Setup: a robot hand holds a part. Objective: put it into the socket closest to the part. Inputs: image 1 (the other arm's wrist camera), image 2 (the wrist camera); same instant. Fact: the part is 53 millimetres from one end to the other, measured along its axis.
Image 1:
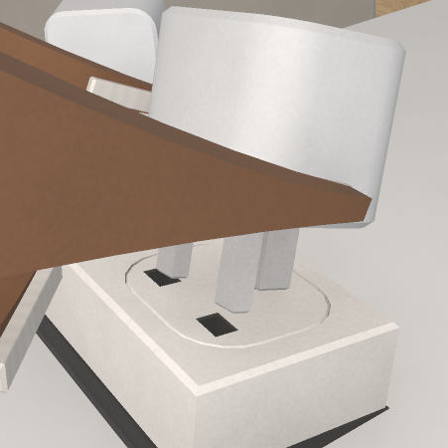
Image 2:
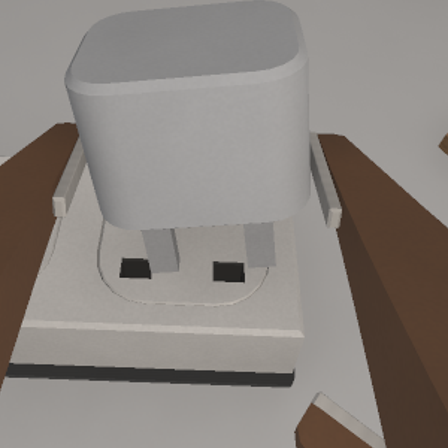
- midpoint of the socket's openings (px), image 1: (226, 289)
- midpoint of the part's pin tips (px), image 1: (239, 289)
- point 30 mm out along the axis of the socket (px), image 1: (237, 156)
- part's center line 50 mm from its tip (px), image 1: (279, 39)
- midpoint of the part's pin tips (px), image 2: (214, 234)
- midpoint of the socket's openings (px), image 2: (184, 235)
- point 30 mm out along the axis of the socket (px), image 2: (186, 157)
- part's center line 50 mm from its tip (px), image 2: (188, 51)
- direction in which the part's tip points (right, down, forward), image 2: [0.11, 0.84, 0.53]
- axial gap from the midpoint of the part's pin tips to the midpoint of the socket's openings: 4.2 mm
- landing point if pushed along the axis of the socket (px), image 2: (213, 244)
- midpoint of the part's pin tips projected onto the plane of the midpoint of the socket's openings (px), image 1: (237, 307)
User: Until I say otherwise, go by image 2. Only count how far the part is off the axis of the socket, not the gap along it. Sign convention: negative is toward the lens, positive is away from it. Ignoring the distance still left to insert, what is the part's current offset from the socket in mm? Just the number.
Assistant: -2.0
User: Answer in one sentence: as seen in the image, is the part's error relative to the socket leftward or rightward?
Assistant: Its error is rightward.
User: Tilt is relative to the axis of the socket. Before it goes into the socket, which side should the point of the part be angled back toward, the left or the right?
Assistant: It should be angled back toward the left.
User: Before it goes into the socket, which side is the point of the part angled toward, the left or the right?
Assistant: It's angled toward the right.
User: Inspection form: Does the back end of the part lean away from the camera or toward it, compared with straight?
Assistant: The back end leans 12° away from the camera.
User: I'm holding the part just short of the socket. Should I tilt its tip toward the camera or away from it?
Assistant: Away from the camera.
